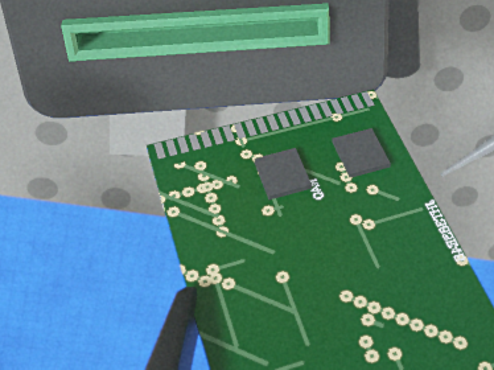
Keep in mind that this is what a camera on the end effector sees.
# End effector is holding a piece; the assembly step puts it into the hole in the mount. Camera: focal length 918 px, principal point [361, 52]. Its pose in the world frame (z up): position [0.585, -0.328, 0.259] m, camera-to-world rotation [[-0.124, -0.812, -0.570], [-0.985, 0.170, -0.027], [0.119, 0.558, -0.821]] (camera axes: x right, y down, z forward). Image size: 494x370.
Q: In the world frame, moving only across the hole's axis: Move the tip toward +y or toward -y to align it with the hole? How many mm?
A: +y, 10 mm

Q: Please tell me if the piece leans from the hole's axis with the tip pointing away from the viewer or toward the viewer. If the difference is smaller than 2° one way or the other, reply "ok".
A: toward

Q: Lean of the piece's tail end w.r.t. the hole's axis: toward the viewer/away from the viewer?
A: away

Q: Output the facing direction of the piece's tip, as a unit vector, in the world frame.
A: [0.18, 0.23, -0.96]

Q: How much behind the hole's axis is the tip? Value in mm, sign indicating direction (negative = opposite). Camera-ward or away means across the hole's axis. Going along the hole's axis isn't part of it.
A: 8

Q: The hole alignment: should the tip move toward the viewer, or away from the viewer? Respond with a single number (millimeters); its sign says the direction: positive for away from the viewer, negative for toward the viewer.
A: -8

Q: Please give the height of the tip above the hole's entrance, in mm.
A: 14 mm

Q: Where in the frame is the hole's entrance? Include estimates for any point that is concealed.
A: [199, 36]

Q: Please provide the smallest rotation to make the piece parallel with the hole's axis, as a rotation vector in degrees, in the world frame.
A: [-13, 10, 0]

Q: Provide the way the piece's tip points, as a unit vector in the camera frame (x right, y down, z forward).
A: [-0.36, -0.64, 0.68]

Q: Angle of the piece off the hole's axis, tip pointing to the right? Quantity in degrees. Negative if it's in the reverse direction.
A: -15

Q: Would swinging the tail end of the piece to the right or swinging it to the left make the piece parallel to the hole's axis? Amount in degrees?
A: left, 15°

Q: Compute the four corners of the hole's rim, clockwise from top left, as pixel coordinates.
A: [74, 35], [318, 20], [318, 37], [78, 52]

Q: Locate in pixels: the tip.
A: [264, 118]

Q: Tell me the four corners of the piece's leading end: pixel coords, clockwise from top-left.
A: [147, 143], [372, 88], [371, 94], [148, 150]

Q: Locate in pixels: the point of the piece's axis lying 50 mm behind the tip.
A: [366, 362]

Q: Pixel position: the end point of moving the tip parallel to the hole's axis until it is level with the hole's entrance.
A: [261, 73]
